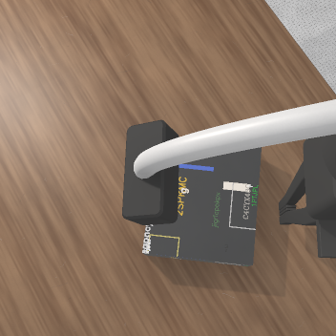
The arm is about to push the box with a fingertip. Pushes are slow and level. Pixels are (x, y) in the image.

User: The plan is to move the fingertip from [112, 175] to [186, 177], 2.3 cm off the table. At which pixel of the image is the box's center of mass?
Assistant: [203, 201]

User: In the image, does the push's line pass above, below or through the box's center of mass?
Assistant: Above it

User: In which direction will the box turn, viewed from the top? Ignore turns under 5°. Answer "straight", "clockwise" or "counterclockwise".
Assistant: clockwise
